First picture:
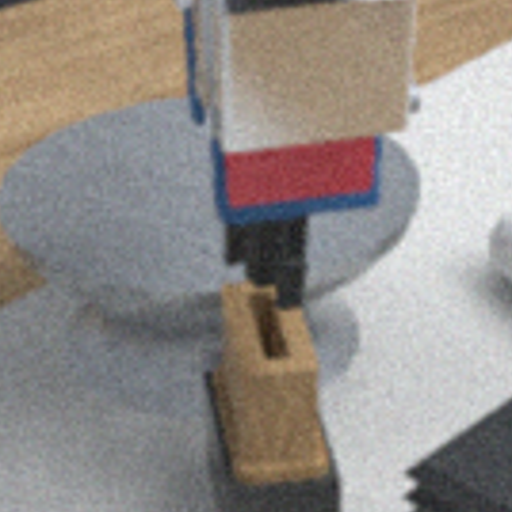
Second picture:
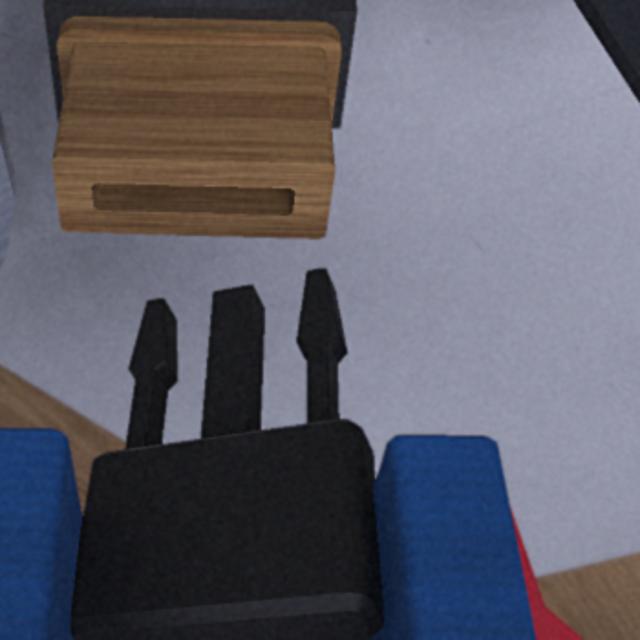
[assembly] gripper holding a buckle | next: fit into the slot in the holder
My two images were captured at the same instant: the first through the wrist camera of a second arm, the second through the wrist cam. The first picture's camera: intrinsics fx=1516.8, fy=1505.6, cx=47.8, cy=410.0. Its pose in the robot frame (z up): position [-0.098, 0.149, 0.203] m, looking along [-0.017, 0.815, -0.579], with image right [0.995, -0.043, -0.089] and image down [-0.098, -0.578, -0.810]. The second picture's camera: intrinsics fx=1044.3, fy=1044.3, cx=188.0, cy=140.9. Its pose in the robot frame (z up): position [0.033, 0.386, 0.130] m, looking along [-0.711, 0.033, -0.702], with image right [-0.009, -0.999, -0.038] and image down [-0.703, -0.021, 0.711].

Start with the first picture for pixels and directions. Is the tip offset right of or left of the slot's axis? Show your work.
Tip at (261,283), slot at (268,324)
Gap along the axis ≈ 12.6 mm
Pushed straight in, it lands at (262,341)
Its miss has a component of 6.3 px left
Scale that way ≈ 5.42 px/mm
Offset = 6.3 / 5.42 = 1.2 mm
=> Left
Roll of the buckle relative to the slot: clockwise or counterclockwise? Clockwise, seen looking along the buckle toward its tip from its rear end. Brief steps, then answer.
Across its tip, its midline runs from (250,286) to (272,281)
Matched to the slot, that would run from (249,284) to (273,283)
So it's rolled about 21° counterclockwise
=> Counterclockwise
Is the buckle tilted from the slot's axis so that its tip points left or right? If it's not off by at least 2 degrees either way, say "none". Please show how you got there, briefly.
Tip at (261,283)
10 mm back along its center line: (264,234)
If it were straight, that would be at (261,235)
The difference has a component of 3.7 px right
At about 5.72 px/mm, that's 3.7 / 5.72 = 0.6 mm
Its rear end leans asin(0.6 / 10) = 3° that way, so its tip points left
=> Left
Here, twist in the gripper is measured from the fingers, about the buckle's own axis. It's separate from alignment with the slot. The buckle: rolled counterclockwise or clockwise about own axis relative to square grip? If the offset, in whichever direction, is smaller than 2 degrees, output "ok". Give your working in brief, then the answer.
Across its tip, its midline runs from (250,286) to (272,281)
Square in the fingers, that would run from (249,284) to (273,283)
So it's rolled about 21° counterclockwise
=> Counterclockwise
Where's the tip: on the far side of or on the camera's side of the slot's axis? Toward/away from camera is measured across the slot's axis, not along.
Camera's side
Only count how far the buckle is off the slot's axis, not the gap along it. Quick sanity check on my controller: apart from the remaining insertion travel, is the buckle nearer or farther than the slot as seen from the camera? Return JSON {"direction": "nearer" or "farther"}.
{"direction": "nearer"}
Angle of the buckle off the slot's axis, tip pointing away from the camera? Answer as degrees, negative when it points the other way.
-3
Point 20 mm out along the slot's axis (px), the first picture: (267,231)
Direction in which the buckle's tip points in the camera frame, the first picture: [0.02, 0.84, 0.54]
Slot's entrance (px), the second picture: (193,199)
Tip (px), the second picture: (239,296)
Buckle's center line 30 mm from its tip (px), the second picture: (223,551)
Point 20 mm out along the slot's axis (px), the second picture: (186,341)
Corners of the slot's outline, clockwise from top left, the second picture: (91,183), (295,188), (292,215), (93,210)
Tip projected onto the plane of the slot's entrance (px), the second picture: (239,211)
